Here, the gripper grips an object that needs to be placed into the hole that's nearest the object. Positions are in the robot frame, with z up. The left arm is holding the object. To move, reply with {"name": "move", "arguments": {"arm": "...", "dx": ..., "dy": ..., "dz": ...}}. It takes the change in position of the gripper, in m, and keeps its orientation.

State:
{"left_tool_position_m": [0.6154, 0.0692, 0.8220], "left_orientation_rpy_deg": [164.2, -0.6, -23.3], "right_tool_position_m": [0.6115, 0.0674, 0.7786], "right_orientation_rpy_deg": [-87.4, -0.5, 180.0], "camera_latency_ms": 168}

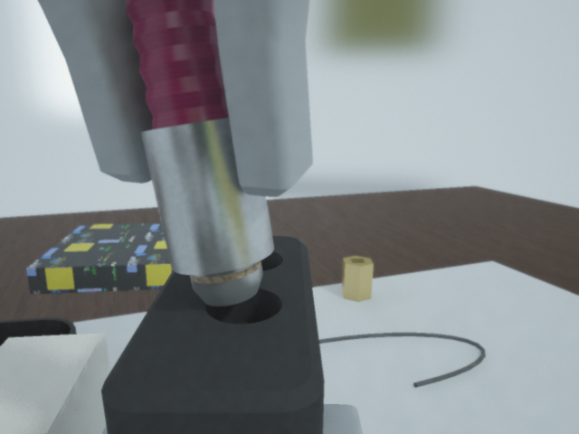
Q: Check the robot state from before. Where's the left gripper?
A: [0.6154, 0.0692, 0.8220]

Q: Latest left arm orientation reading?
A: [164.2, -0.6, -23.3]
